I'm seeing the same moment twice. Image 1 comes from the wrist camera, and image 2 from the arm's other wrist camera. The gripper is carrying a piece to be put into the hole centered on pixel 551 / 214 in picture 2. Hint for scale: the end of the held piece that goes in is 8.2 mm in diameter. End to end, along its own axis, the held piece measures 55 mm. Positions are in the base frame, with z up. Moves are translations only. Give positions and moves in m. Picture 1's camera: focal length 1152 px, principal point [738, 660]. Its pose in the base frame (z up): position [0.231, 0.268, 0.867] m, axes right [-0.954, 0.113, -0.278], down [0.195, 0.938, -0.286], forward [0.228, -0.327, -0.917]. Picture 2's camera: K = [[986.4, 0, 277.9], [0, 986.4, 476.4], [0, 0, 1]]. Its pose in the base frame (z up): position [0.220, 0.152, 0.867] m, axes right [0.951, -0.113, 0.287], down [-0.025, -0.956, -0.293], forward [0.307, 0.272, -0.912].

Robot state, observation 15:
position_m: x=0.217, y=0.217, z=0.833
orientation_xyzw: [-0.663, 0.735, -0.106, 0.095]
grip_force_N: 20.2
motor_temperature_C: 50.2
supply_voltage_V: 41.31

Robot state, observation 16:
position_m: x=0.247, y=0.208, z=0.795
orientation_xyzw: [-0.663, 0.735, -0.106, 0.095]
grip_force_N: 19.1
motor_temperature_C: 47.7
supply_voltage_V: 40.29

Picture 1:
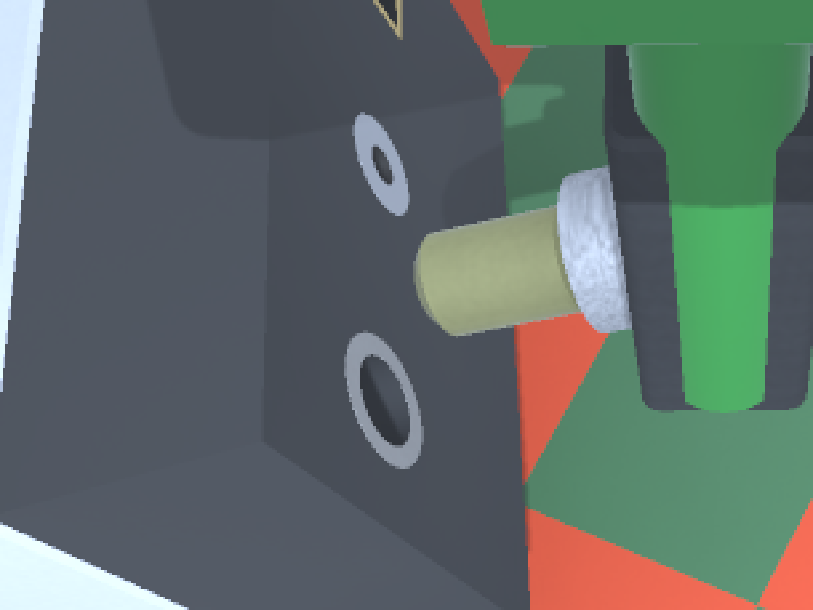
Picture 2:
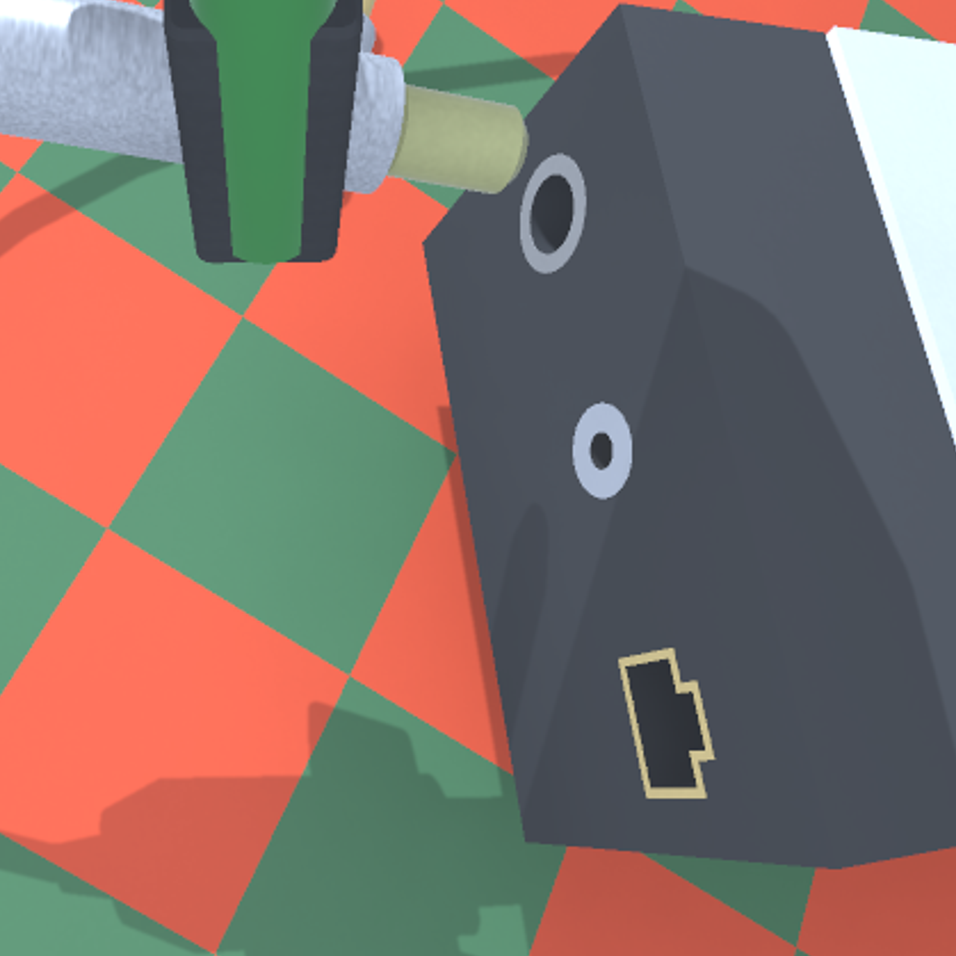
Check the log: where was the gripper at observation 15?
x=0.217, y=0.217, z=0.833
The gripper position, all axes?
x=0.247, y=0.208, z=0.795
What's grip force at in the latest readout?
19.1 N
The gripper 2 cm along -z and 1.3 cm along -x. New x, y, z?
x=0.234, y=0.208, z=0.775
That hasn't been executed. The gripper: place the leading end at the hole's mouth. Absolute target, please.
x=0.259, y=0.209, z=0.783
